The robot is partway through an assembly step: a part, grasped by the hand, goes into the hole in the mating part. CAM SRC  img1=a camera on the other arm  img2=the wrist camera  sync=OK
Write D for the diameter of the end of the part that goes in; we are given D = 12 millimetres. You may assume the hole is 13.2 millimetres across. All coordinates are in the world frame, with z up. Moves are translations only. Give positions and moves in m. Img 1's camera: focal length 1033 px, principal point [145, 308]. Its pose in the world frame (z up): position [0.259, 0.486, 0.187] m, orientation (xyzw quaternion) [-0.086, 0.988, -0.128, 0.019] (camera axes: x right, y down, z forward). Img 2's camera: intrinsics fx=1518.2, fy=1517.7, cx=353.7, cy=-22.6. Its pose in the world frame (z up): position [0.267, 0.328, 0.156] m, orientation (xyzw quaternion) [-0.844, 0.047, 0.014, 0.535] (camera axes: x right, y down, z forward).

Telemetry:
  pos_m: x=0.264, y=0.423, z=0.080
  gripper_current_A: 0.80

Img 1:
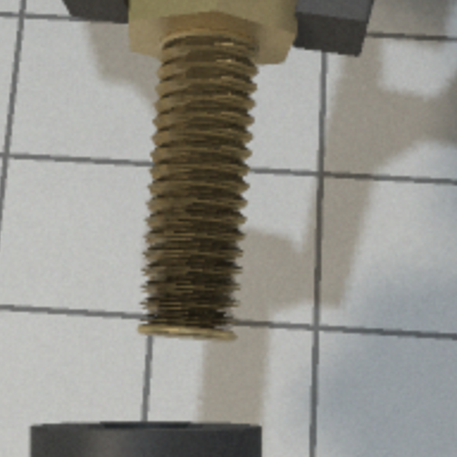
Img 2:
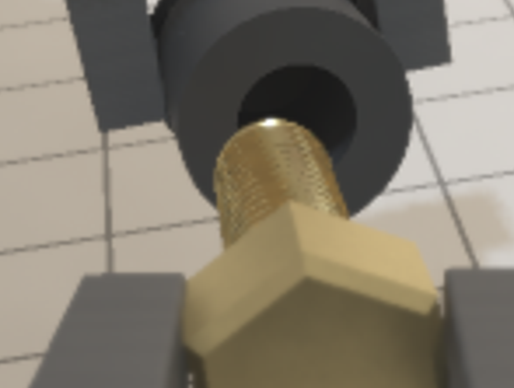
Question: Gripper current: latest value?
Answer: 0.80 A
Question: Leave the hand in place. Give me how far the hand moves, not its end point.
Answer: x=0.000, y=0.000, z=0.000
